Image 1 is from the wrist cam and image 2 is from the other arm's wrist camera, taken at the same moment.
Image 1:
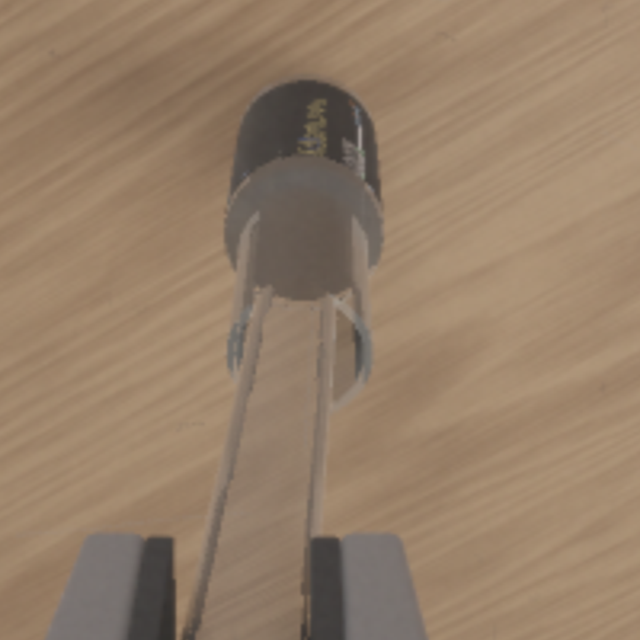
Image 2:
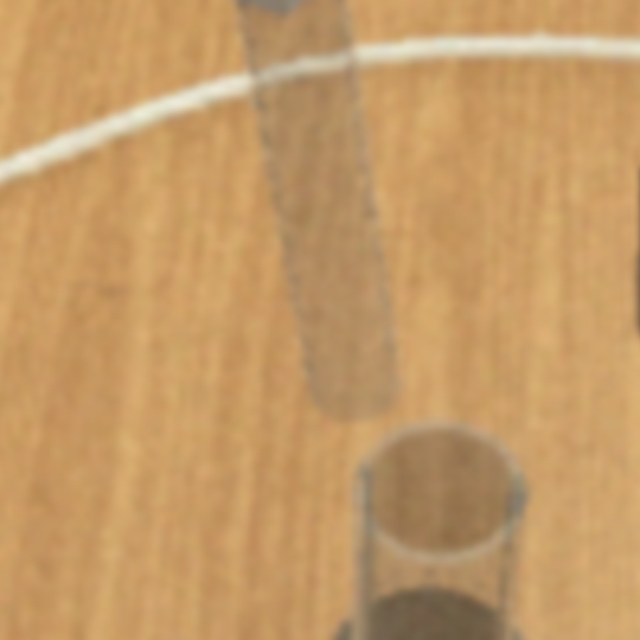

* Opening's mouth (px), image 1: (299, 354)
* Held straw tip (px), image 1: (294, 317)
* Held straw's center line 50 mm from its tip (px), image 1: (264, 521)
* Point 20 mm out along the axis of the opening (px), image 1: (296, 438)
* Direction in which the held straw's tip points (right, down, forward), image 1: [0.05, -0.19, 0.98]
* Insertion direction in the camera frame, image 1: [0.02, -0.30, 0.96]
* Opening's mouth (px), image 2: (440, 490)
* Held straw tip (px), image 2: (355, 386)
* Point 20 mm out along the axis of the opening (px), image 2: (446, 381)
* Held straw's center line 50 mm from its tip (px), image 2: (299, 49)
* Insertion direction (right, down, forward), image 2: [-0.02, 0.65, 0.76]
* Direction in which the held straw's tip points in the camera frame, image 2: [0.10, 0.67, 0.74]
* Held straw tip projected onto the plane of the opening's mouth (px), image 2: (354, 445)
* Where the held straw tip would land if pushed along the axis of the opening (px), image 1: (296, 277)
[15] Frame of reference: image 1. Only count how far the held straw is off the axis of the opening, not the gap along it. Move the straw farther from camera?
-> Yes
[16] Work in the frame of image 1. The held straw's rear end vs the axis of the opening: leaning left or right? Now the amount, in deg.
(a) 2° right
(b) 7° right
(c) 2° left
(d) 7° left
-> c
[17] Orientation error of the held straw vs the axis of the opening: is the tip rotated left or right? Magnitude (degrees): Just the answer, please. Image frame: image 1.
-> Right, 2°
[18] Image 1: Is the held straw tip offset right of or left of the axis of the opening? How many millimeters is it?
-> Left, 0.8 mm
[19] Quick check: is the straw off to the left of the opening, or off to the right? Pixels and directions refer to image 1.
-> It's off to the left.
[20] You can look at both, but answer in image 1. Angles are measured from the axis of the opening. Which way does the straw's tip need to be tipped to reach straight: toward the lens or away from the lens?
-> Toward the lens, by 6°.
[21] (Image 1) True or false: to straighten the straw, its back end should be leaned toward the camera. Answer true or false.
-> false
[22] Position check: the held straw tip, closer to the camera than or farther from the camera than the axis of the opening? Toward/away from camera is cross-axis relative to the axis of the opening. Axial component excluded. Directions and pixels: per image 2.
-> Farther
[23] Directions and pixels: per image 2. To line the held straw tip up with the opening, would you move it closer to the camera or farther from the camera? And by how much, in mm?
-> Closer, 5.7 mm
